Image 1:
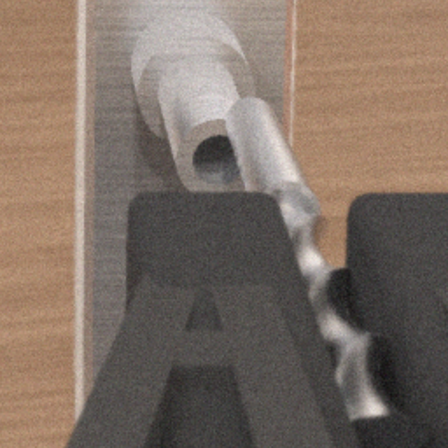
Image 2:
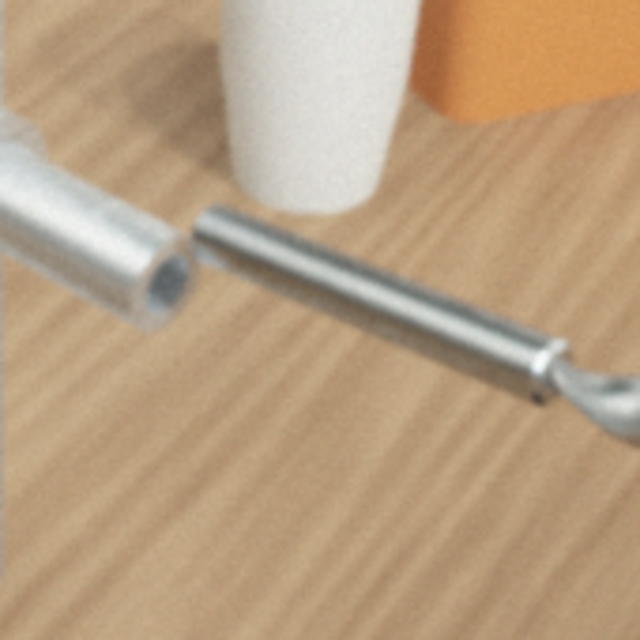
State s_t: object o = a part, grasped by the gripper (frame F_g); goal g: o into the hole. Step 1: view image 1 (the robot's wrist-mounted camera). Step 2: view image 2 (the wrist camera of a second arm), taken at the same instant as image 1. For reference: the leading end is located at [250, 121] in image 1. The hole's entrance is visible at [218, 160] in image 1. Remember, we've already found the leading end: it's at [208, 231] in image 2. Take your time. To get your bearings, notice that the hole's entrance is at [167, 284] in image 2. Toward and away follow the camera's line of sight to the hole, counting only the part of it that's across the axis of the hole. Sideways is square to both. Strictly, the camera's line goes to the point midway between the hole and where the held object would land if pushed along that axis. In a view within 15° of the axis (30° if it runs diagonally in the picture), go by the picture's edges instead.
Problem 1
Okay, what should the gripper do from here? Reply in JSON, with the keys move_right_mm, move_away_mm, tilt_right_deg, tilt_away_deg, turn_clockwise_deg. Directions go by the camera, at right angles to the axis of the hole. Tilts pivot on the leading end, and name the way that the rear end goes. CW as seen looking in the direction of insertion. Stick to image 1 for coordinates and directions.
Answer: {"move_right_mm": -3.7, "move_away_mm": 2.9, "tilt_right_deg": 0, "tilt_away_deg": 9, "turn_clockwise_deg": 0}
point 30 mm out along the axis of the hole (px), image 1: [274, 326]
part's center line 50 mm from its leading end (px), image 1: [330, 316]
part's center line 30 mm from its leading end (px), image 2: [562, 378]
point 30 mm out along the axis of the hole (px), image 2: [525, 481]
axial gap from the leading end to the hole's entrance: 1 mm
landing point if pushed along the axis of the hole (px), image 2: [192, 223]
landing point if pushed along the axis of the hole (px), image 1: [248, 115]
